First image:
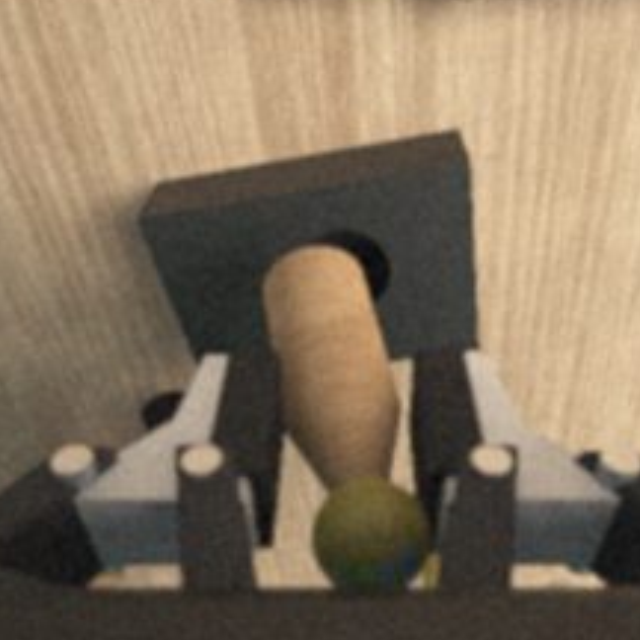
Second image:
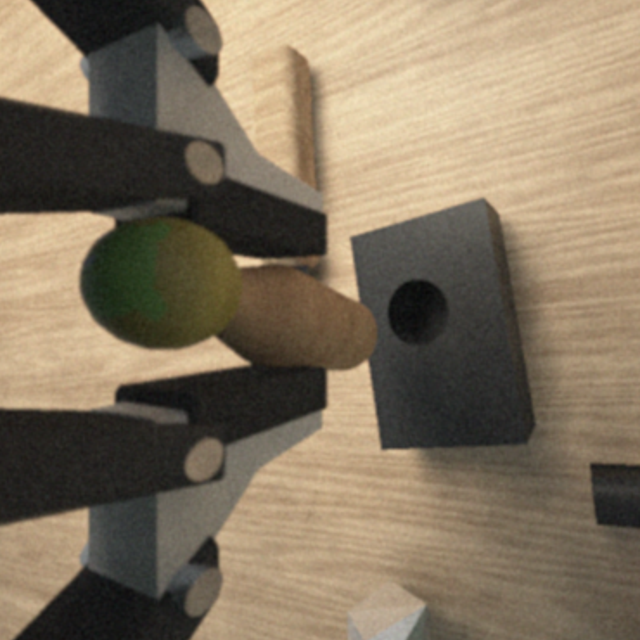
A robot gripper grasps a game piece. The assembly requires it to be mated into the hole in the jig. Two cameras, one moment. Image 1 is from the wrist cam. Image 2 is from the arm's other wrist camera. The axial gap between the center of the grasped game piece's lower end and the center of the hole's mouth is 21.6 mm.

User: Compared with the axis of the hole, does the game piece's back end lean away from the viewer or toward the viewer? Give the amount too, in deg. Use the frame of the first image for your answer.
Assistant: 10 deg away
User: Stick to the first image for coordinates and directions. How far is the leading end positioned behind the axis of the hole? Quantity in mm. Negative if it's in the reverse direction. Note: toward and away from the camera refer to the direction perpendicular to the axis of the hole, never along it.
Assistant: -9
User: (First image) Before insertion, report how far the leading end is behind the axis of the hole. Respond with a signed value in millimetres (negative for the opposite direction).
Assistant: -9
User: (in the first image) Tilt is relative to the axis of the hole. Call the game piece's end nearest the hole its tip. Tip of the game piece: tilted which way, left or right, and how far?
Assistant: 11° to the left
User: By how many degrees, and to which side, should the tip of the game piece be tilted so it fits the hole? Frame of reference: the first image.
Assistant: 11° to the right
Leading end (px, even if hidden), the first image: (313, 286)
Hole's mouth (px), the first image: (344, 273)
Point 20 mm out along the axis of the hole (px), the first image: (344, 327)
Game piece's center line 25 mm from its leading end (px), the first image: (338, 395)
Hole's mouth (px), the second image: (417, 312)
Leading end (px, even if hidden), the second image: (343, 335)
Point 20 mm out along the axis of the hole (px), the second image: (381, 312)
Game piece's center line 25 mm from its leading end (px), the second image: (285, 318)
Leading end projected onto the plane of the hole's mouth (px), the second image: (387, 330)
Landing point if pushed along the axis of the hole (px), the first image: (317, 229)
